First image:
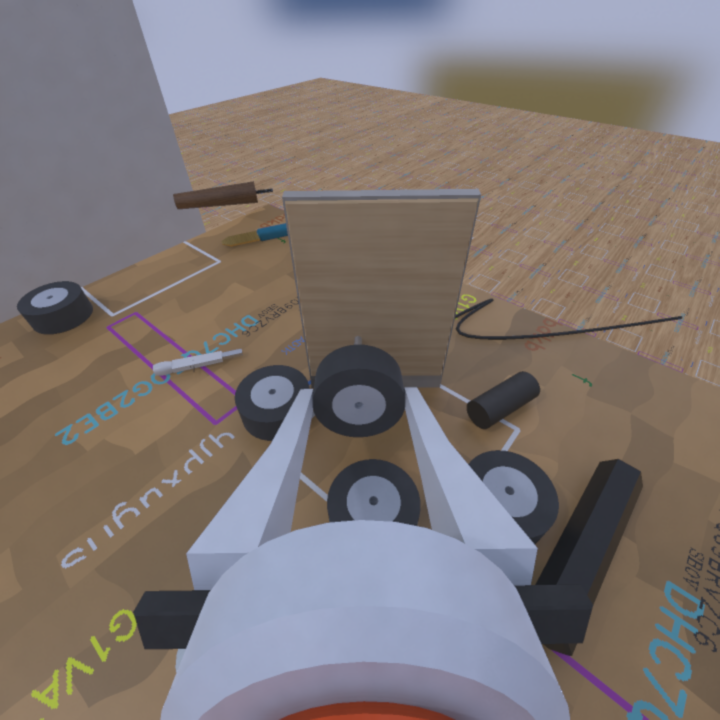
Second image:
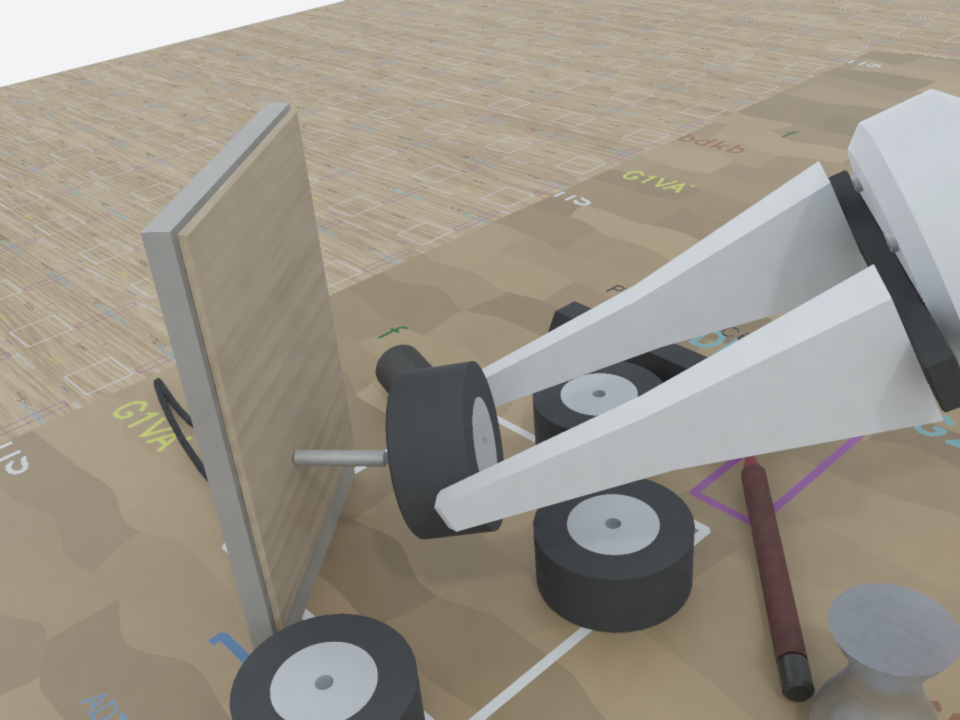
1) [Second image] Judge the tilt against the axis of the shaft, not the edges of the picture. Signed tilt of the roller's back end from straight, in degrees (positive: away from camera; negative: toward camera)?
-5°
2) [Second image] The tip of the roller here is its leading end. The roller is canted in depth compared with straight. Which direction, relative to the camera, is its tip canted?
Away from the camera
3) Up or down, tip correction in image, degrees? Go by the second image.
Up 8°
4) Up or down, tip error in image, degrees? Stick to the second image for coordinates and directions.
Down 8°
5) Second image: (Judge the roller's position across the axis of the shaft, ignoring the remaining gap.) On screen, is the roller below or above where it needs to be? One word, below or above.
above
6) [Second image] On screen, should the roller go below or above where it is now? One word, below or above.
below
